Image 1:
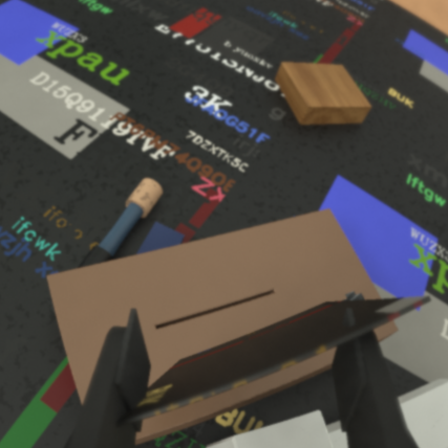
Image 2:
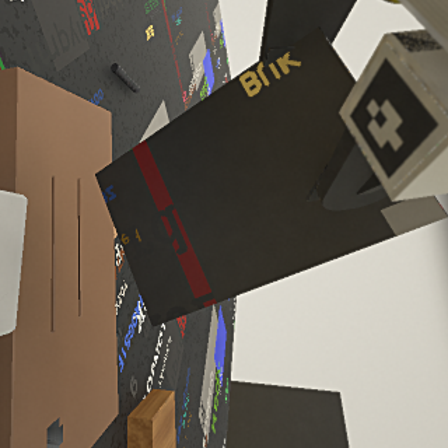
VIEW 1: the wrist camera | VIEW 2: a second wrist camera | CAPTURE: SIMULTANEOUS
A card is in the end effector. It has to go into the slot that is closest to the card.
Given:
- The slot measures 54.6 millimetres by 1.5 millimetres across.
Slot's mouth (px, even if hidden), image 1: (236, 349)
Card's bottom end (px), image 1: (254, 332)
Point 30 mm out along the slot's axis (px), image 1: (258, 324)
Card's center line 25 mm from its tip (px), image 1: (256, 338)
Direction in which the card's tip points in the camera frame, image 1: [0.00, 0.21, 0.98]
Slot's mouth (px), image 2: (53, 251)
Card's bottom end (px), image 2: (122, 245)
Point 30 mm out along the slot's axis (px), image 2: (128, 251)
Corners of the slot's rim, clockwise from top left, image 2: (52, 179), (54, 179), (54, 328), (52, 329)
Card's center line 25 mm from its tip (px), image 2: (178, 215)
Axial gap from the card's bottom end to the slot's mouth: 28.5 mm
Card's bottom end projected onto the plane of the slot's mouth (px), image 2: (50, 246)
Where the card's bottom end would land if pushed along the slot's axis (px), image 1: (233, 355)
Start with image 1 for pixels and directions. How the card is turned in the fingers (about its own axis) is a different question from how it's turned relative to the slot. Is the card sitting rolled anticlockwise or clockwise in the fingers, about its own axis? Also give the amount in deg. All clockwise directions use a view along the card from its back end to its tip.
22° anticlockwise
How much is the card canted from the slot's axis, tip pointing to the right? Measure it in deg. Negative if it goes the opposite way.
14
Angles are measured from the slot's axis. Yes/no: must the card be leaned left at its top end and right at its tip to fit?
no
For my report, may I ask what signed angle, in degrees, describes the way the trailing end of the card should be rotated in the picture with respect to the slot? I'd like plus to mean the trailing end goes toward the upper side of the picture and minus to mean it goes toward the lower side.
+23°
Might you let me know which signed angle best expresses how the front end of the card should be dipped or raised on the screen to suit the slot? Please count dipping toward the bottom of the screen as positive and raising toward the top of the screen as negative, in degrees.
+23°
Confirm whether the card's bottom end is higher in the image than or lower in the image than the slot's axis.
Lower
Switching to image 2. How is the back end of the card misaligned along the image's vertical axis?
Tilted up
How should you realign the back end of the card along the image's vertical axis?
Tilt it down
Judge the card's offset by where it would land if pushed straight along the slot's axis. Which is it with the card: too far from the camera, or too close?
Too close to the camera, 2.3 mm.
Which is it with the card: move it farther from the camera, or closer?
Move it farther from the camera, 2.3 mm.
